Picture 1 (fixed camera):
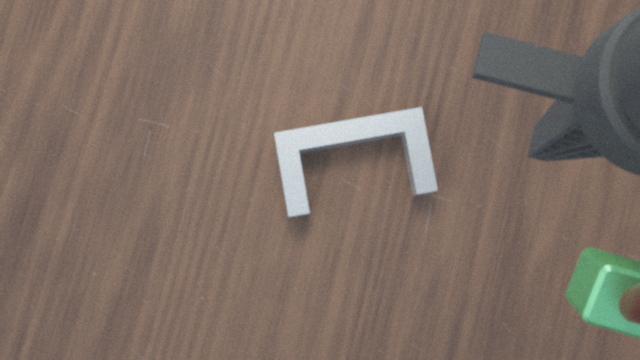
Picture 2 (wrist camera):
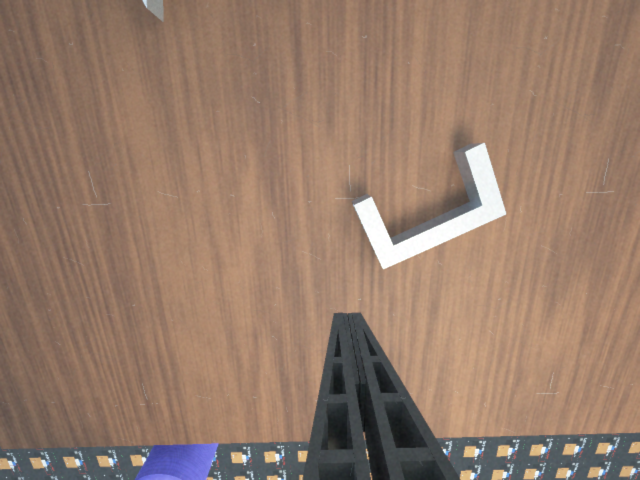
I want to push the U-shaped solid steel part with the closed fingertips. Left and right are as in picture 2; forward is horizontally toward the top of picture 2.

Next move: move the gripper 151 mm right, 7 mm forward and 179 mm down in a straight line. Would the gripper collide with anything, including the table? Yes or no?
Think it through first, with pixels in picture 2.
Path of the gripper's tip: [347, 332] to [482, 217]
Height above the table: 185 mm to 6 mm
After 212 mm, a finger hits the U-shaped solid steel part at [476, 227].
Answer: Yes
